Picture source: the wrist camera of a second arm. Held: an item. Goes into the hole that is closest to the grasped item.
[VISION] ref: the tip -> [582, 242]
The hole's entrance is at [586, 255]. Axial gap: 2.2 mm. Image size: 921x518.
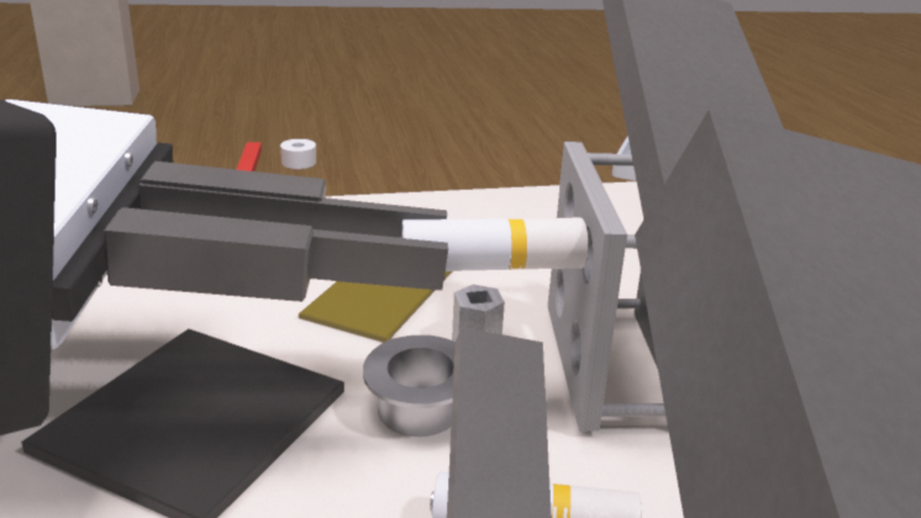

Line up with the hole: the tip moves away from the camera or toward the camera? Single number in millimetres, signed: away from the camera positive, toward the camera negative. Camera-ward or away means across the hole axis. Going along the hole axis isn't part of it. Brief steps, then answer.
Tip at [582, 242], hole at [586, 255]
Gap along the axis ≈ 2.2 mm
Pushed straight in, it lands at [588, 243]
Its miss has a component of 1.4 px toward the camera
Scale that way ≈ 0.57 px/mm
Offset = 1.4 / 0.57 = 2.5 mm
So: +2.5
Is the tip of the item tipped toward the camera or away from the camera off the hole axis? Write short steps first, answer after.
If it were straight, the item would be seen about 78° from end-on
It's seen about 75° from end-on
Its back end leans 78 - 75 = 3° toward the camera, so its tip points away from the camera
So: away
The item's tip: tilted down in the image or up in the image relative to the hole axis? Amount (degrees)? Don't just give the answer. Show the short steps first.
Tip at [582, 242]
30 mm back along its center line: [500, 244]
If it were straight, that would be at [500, 241]
The difference has a component of 3.0 px down in the image
At about 2.78 px/mm, that's 3.0 / 2.78 = 1.1 mm
Its back end leans asin(1.1 / 30) = 2° that way, so its tip points up in the image
So: up, 2°
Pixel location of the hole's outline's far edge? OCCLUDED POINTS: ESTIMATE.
[581, 254]
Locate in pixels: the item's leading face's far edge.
[575, 243]
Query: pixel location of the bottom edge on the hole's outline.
[586, 281]
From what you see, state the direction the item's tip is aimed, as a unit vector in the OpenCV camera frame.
[0.99, -0.01, 0.16]
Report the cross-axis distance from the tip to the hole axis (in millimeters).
5.1 mm
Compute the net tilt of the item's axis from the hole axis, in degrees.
4°
